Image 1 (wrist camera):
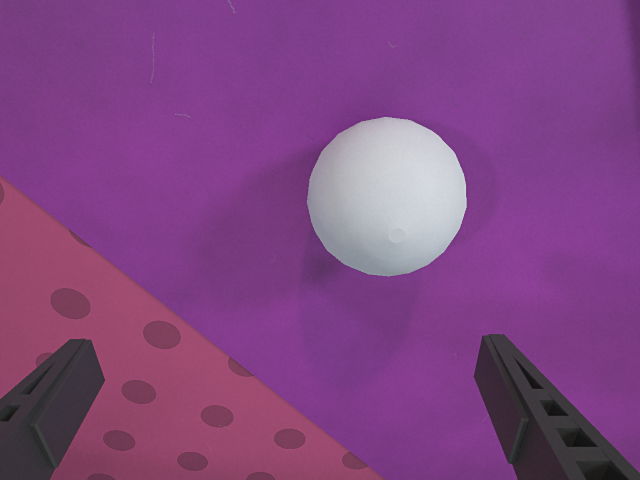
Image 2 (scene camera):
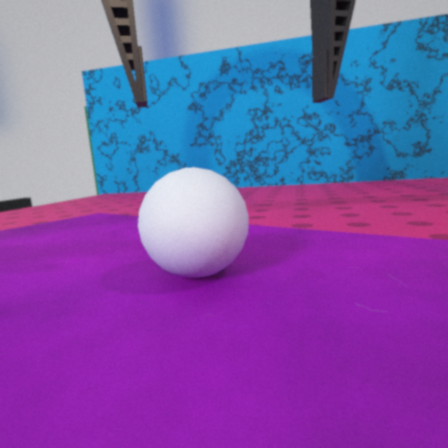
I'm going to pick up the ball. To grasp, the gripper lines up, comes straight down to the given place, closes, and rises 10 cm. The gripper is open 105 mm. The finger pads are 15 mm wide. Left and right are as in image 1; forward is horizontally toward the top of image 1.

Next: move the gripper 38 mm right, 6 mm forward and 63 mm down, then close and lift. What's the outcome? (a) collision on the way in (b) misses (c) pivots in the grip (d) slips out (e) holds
e

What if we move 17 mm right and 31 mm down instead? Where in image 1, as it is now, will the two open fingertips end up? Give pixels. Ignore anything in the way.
[190, 293] and [500, 289]

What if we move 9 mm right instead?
[130, 359] and [508, 355]
